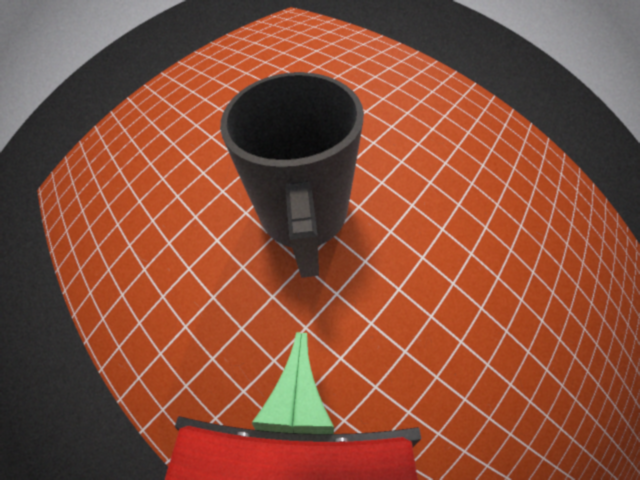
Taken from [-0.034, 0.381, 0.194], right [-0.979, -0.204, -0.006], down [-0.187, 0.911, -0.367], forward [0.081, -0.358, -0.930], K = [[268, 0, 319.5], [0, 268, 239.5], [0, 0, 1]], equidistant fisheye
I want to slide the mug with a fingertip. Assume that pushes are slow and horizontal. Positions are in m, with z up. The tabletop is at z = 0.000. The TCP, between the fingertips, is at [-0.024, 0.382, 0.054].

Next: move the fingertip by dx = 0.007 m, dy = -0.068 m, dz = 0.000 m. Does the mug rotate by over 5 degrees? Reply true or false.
true

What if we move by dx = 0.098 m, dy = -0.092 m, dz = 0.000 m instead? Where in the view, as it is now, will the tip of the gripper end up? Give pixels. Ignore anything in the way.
[198, 167]

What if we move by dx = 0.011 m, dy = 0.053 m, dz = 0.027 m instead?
[247, 445]

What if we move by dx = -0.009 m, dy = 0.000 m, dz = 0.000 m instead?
[319, 343]

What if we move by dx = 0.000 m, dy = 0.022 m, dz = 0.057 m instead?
[273, 406]
